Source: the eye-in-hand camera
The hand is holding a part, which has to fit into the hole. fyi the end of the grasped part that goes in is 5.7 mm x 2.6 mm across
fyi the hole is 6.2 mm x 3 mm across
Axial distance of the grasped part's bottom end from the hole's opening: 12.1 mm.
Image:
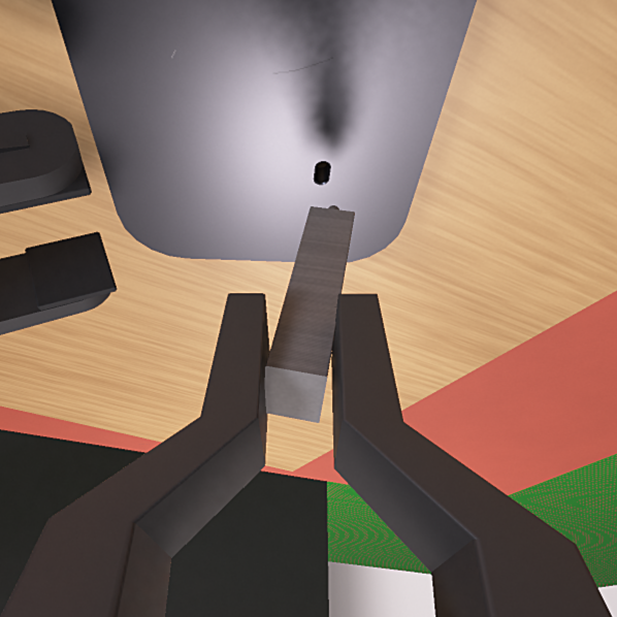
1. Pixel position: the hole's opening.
(322, 173)

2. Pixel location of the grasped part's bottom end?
(332, 216)

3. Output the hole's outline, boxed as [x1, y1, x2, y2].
[314, 162, 329, 183]

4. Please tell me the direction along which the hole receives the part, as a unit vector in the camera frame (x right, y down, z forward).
[0.07, -0.85, 0.52]

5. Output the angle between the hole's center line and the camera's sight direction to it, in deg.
40

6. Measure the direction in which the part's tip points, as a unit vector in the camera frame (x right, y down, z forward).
[0.23, -0.71, 0.67]

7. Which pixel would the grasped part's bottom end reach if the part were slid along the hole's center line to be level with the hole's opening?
(331, 179)

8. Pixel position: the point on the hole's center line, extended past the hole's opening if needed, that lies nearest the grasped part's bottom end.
(322, 210)

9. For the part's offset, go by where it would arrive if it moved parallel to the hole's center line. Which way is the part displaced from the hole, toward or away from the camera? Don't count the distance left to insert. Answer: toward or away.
away

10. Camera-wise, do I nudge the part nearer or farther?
nearer

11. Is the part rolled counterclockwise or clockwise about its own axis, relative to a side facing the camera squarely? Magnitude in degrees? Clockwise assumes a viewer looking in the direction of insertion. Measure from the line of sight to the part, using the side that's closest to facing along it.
4° counterclockwise

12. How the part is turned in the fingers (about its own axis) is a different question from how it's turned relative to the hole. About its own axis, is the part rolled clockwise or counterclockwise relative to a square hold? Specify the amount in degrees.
4° clockwise

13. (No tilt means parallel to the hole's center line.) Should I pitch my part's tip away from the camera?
No.

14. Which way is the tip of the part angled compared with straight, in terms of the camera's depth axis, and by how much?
Away from the camera, 13°
